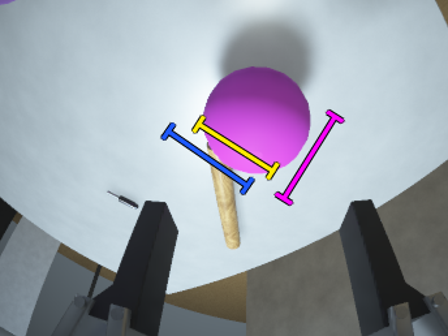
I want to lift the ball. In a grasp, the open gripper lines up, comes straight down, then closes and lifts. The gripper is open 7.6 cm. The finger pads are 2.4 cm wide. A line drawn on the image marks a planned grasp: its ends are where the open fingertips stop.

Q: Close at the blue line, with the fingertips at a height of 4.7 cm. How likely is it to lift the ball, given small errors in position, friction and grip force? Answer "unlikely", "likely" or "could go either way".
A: unlikely
